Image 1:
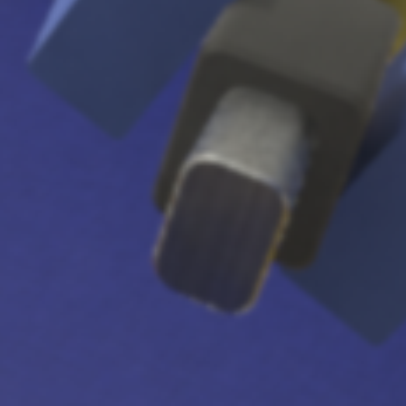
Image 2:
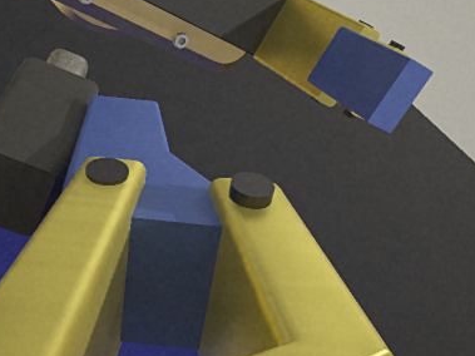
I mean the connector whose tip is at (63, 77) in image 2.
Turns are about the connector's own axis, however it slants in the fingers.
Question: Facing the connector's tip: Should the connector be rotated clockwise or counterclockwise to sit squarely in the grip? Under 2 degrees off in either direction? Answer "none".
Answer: clockwise
